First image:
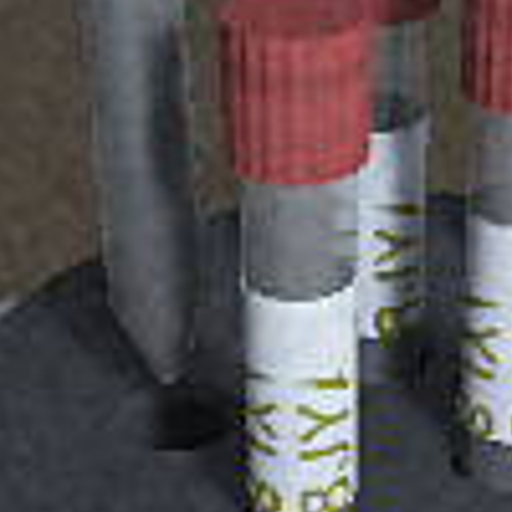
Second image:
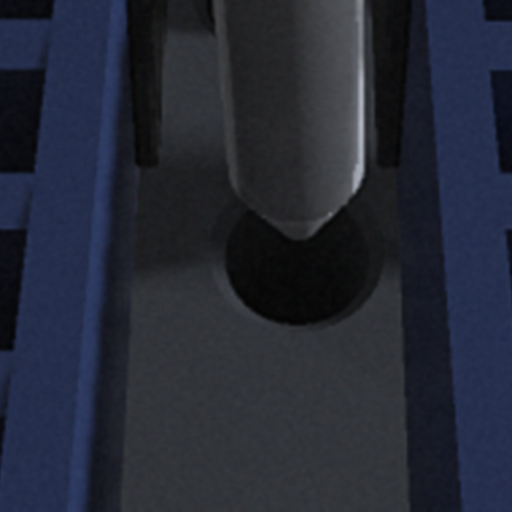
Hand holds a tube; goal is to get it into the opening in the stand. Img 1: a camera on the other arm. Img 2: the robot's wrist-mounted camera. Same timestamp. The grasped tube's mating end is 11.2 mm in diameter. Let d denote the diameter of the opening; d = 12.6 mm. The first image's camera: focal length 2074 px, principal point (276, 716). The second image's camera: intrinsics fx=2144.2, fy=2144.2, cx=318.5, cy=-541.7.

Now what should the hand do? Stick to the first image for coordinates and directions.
Swing the tube's rear end 2° right, pivoting on its leading end. Shift the tube 0.9 mm right. Then slide it straight in.
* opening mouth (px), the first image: (179, 416)
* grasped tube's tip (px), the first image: (169, 377)
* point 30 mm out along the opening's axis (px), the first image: (164, 176)
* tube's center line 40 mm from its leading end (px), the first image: (132, 36)
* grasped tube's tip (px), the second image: (298, 224)
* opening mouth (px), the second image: (297, 249)
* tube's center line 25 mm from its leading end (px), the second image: (291, 53)
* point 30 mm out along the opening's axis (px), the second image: (302, 38)
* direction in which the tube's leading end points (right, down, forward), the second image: [0.02, 0.76, 0.65]
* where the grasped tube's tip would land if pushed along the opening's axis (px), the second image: (297, 259)
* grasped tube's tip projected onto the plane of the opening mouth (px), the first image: (171, 418)

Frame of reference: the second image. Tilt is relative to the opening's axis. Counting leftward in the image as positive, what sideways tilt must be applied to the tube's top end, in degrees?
-2°

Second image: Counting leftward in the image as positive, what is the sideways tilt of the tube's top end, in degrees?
2°
